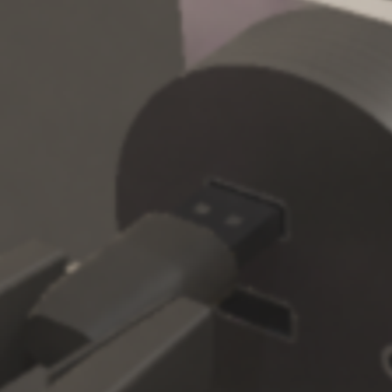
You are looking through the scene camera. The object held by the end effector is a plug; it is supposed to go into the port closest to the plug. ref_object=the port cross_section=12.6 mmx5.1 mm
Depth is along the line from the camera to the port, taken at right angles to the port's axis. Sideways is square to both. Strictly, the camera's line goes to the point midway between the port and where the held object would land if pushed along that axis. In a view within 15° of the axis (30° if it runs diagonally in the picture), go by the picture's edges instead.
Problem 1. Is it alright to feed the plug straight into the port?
Yes. It's lined up and straight, so push it straight in.
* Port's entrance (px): [247, 208]
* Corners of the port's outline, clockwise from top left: [208, 179], [284, 205], [286, 238], [210, 211]
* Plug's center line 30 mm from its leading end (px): [102, 320]
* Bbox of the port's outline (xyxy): [208, 179, 286, 238]
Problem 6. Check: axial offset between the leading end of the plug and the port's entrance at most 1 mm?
Yes
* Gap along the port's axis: 0 mm
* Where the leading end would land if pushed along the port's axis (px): [245, 208]
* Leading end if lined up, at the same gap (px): [246, 209]
